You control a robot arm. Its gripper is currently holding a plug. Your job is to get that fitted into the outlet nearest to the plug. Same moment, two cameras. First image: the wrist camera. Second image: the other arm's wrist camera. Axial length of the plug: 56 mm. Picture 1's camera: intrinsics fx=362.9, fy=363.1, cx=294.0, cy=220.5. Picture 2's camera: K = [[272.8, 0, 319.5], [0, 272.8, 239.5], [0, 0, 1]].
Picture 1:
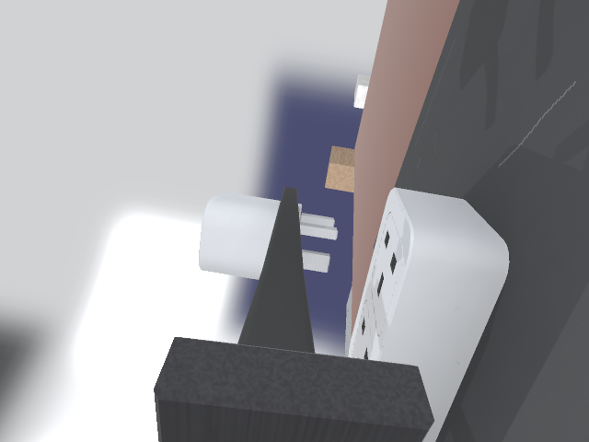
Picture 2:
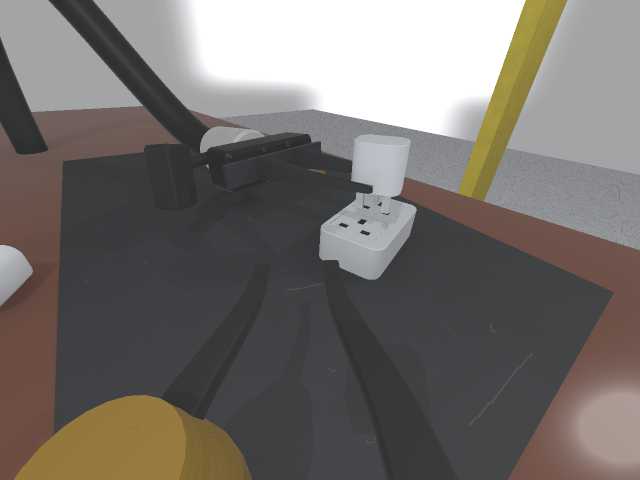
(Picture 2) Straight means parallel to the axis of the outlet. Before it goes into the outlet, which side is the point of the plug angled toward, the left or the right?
It's angled toward the right.
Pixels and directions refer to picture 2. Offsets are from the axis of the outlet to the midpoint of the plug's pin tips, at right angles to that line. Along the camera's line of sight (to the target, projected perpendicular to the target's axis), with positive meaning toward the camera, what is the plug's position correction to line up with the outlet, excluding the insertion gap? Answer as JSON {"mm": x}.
{"mm": -4}
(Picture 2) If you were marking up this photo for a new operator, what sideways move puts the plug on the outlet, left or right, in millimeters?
Left, 11 mm
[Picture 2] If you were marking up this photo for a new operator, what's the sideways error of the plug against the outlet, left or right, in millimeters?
Right, 11 mm
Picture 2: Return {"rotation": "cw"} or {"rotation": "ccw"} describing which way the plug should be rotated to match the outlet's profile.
{"rotation": "cw"}
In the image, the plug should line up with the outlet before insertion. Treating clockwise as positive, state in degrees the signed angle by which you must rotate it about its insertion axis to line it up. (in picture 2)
+11.2°
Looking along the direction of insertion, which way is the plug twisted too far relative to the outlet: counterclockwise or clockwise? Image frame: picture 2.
counterclockwise
